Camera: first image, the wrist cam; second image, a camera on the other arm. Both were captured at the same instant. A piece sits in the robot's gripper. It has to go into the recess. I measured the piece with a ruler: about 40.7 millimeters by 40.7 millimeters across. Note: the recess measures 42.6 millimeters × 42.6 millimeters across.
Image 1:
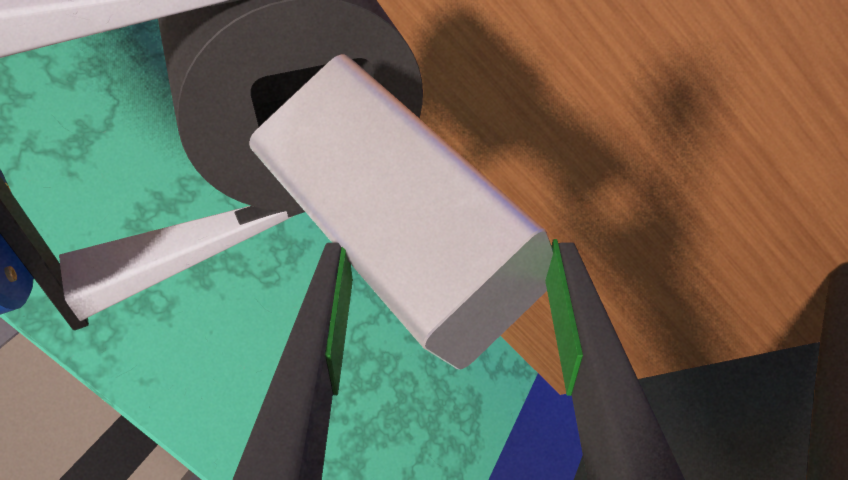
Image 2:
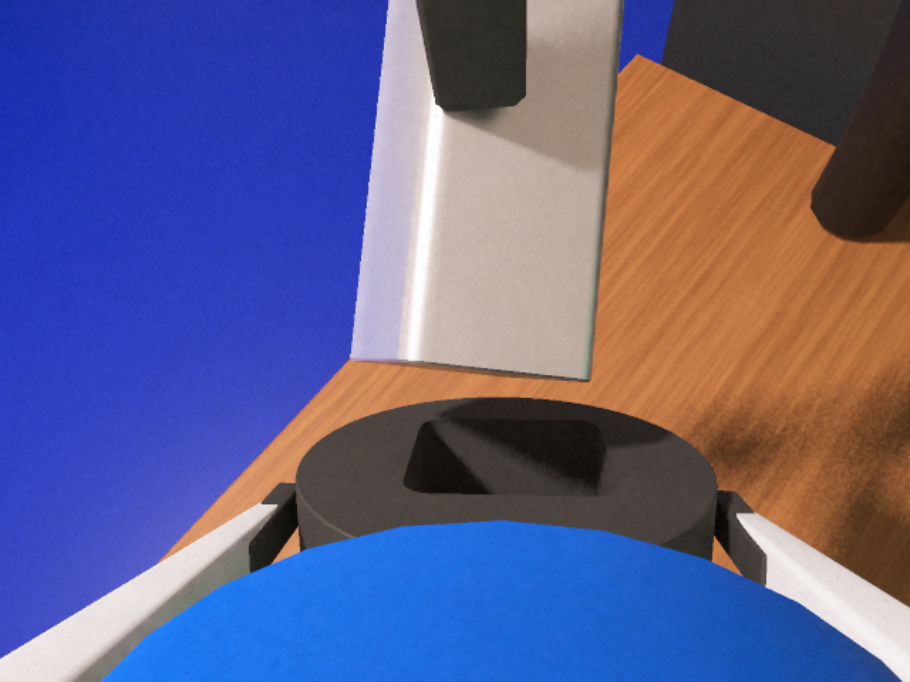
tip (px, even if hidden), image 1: (324, 129)
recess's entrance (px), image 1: (319, 120)
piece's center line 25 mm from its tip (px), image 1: (368, 174)
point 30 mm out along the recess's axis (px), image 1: (342, 171)
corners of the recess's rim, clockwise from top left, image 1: (246, 79), (372, 54), (379, 153), (271, 179)
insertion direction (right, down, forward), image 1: [-0.37, -0.69, 0.63]
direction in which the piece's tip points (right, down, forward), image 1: [-0.62, -0.64, 0.45]
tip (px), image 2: (464, 370)
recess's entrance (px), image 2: (509, 452)
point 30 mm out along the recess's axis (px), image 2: (510, 317)
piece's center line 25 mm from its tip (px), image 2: (475, 253)
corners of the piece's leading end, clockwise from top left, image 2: (347, 360), (406, 362), (597, 383), (505, 377)
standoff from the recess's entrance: 19.0 mm
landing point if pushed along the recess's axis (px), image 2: (464, 455)
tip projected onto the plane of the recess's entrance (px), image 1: (310, 98)
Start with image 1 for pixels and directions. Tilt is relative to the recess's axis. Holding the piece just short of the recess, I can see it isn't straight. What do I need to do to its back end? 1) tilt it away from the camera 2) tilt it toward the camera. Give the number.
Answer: 2
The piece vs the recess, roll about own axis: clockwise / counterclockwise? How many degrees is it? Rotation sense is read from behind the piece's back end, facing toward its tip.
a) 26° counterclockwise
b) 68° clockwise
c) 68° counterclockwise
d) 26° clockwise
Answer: a
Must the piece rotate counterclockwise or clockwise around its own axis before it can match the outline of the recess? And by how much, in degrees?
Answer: 26° clockwise
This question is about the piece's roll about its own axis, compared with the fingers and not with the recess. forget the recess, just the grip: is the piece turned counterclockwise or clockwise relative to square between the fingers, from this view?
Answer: counterclockwise
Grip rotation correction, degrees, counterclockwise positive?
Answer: -22°
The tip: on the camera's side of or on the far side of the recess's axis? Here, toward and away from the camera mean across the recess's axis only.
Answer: camera's side
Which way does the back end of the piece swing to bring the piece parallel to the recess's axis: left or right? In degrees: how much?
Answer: 16° left
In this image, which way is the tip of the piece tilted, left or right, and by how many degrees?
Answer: Left, 16 degrees
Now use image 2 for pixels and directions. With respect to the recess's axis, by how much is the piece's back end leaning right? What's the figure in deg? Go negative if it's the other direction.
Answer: 6
